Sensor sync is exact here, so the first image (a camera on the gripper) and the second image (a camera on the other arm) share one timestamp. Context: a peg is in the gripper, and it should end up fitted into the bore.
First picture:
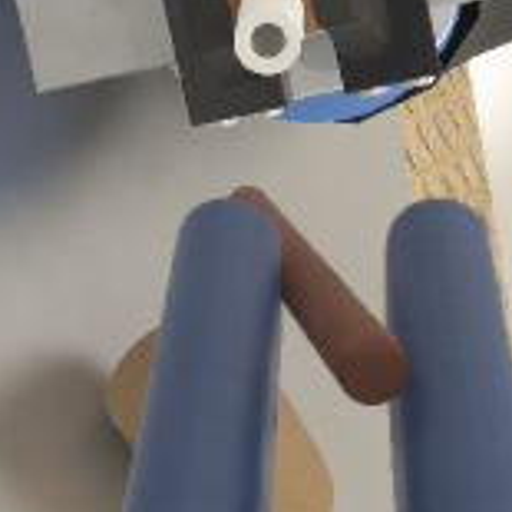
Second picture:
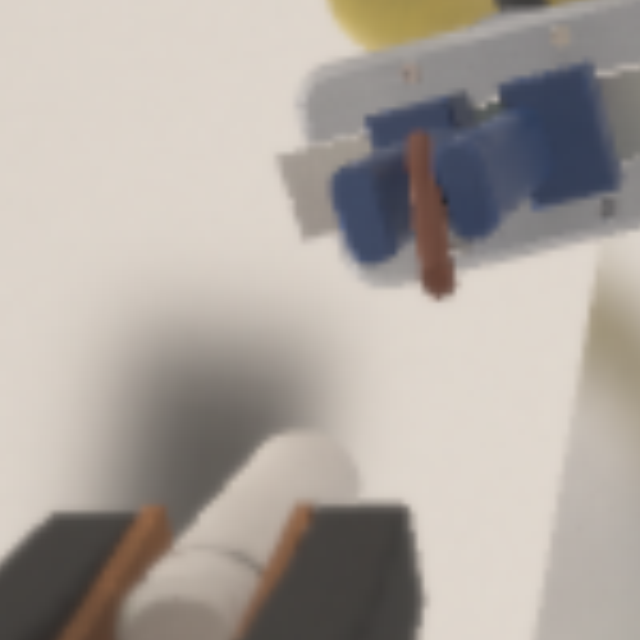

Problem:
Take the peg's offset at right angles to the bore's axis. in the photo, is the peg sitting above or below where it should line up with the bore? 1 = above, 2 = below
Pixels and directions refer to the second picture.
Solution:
1
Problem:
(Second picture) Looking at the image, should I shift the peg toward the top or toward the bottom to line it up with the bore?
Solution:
Shift it toward the bottom of the image.
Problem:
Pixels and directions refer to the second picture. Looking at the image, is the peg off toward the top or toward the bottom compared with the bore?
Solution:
It's off toward the top of the image.
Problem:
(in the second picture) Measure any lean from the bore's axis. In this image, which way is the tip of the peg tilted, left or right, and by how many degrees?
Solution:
Right, 12 degrees
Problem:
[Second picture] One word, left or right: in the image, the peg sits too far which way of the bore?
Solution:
left
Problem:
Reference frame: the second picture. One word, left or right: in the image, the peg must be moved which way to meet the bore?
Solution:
right
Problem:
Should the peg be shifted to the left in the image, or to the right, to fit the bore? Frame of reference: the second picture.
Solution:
It should be shifted to the right.
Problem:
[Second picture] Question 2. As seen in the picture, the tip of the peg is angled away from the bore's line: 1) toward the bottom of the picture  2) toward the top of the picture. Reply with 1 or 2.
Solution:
1
